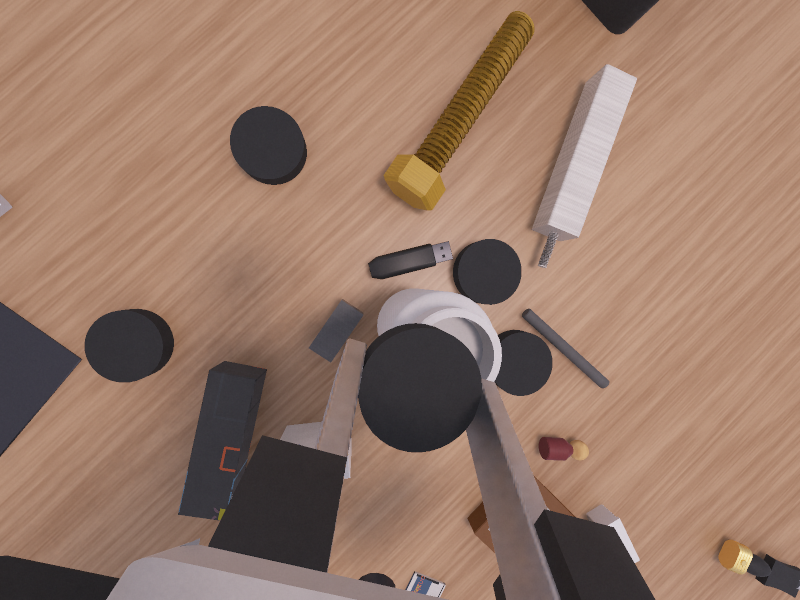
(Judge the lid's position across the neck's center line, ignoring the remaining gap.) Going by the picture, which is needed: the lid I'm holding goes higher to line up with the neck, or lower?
higher

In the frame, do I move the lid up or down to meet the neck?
up

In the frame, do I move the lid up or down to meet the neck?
up

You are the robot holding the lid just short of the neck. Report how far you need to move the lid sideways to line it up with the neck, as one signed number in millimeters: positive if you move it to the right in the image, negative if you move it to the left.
+16.3 mm

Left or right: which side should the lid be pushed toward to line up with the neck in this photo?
right

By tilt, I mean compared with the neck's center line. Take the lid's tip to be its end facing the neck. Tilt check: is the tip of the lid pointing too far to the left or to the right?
left

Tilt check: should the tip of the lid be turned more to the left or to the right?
right
